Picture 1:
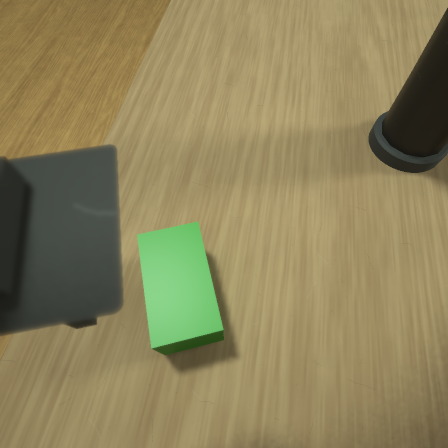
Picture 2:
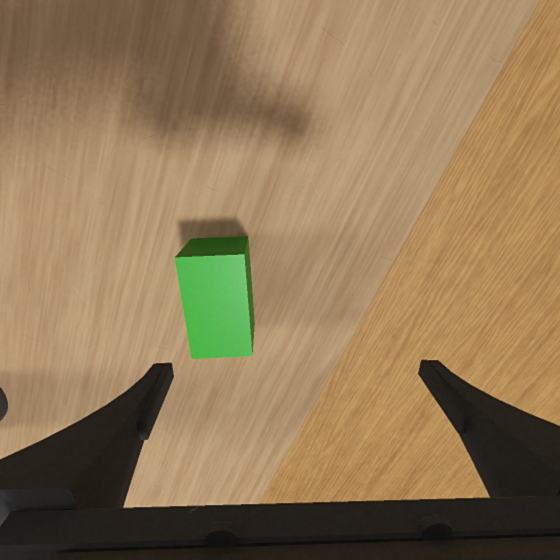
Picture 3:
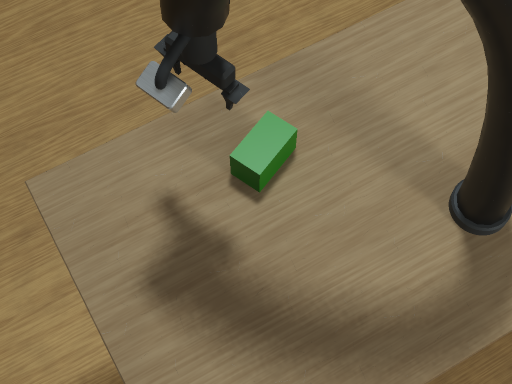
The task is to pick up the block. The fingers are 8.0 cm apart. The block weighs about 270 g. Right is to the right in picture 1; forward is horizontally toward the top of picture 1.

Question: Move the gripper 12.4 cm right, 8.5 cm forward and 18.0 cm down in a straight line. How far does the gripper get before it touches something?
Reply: About 20.3 cm
